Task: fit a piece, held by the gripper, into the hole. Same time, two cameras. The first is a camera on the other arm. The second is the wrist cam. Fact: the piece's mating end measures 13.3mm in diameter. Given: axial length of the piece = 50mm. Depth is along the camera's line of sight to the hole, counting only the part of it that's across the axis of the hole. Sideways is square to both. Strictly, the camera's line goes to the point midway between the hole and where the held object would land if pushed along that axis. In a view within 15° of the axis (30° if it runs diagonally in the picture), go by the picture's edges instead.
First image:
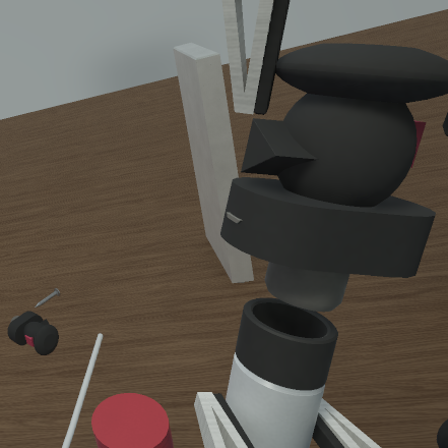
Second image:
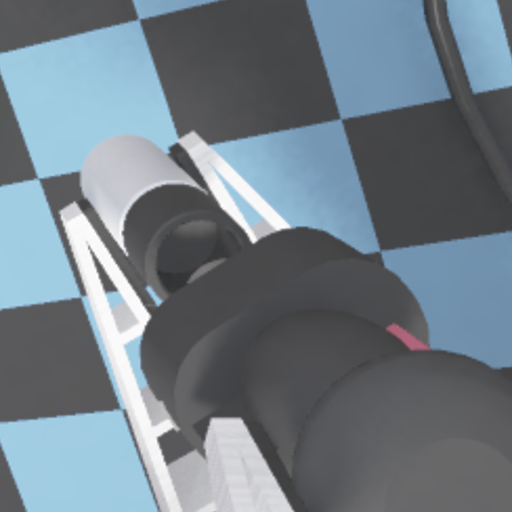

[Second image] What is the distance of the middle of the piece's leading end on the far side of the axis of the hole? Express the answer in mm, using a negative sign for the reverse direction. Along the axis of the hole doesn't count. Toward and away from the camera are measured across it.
2

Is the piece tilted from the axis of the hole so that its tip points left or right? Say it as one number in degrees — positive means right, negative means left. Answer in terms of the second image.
-4

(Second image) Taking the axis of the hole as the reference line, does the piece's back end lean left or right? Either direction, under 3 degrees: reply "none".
right

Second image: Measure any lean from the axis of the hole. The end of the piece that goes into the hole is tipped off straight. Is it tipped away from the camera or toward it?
away

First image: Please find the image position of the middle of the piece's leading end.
[299, 297]

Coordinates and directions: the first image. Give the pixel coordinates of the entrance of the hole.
[289, 317]

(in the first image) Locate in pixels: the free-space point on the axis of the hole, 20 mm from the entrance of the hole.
[308, 231]

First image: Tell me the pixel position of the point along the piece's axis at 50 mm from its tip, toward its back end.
[367, 48]

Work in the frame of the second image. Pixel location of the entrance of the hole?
[200, 263]

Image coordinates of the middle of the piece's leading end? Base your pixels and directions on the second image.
[222, 297]

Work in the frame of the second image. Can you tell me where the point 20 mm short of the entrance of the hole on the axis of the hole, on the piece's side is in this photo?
[259, 330]

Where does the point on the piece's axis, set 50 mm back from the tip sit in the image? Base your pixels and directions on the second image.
[452, 505]

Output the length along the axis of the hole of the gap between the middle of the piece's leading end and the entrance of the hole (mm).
6 mm

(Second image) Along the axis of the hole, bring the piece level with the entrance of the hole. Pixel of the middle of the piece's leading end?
[205, 277]

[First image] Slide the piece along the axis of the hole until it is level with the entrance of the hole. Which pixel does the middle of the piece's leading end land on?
[293, 324]

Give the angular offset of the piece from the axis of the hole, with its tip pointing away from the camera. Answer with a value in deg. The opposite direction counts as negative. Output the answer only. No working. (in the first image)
-4

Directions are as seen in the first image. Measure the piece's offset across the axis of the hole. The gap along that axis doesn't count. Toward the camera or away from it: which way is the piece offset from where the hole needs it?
Toward

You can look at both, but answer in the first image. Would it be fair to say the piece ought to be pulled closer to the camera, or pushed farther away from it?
pushed
